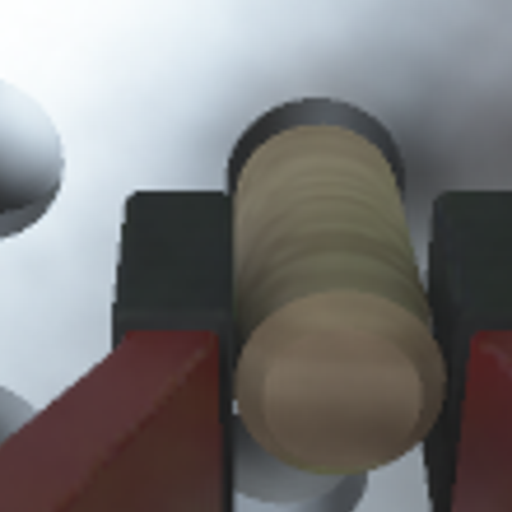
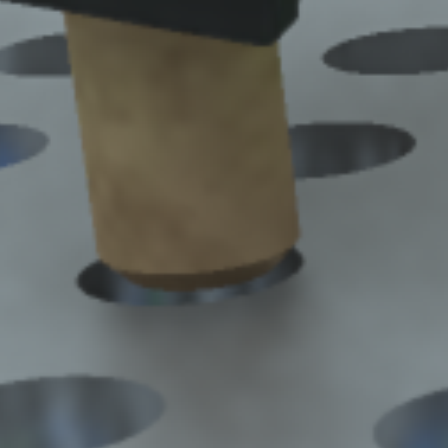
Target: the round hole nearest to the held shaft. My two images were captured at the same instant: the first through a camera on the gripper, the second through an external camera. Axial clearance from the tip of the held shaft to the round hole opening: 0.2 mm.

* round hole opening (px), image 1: (314, 182)
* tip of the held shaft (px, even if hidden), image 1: (315, 192)
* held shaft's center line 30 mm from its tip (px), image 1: (334, 338)
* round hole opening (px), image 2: (190, 270)
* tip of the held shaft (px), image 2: (202, 267)
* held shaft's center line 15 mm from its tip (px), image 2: (177, 77)
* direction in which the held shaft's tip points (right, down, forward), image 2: [0.05, 0.90, 0.43]
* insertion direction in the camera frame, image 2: [0.05, 0.90, 0.43]
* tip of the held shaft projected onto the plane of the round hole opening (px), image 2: (202, 269)
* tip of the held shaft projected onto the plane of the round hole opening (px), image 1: (315, 191)
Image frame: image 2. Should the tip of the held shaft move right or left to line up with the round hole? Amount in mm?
left, 0.9 mm
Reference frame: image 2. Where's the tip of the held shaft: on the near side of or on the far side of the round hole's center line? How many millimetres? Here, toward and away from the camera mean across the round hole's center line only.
near side, 0.2 mm
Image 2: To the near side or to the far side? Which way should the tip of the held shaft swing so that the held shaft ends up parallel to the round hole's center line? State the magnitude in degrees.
0.0 degrees
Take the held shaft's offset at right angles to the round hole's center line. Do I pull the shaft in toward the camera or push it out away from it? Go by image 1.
Pull it in toward the camera, 0.9 mm.
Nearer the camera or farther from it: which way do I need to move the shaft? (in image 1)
Nearer the camera.
